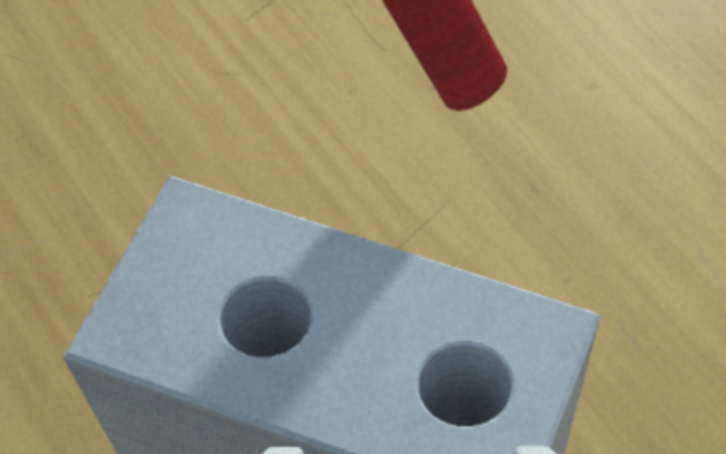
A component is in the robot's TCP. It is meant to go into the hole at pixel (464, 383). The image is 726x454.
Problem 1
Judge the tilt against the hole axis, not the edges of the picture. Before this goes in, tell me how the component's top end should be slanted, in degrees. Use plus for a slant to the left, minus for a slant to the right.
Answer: -29°
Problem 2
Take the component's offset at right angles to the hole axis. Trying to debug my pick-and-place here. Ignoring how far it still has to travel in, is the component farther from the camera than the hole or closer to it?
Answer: Farther
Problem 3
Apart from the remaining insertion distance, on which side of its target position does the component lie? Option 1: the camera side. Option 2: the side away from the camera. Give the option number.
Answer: 2
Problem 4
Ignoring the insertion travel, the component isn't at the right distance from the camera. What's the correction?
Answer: Bring it closer to the camera.
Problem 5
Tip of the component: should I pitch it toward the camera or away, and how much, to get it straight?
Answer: Away, 8°
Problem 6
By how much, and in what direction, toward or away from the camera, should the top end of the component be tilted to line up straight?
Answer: 8° toward the camera
